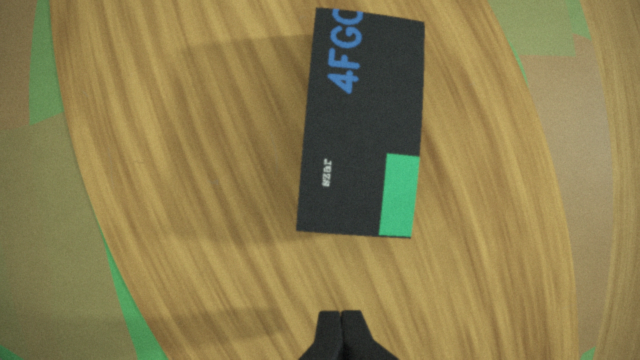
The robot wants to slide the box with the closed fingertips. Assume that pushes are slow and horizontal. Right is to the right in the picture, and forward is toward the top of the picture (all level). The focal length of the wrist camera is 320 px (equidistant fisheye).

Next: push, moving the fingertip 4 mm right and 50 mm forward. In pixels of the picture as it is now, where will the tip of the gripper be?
[352, 200]

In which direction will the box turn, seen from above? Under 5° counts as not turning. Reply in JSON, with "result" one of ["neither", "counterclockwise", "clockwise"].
{"result": "neither"}
